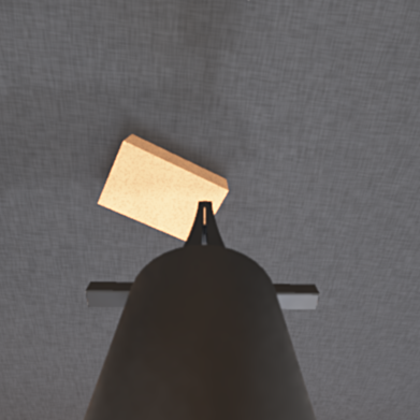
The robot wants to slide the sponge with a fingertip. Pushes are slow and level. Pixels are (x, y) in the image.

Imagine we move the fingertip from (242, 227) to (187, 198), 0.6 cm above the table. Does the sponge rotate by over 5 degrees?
No
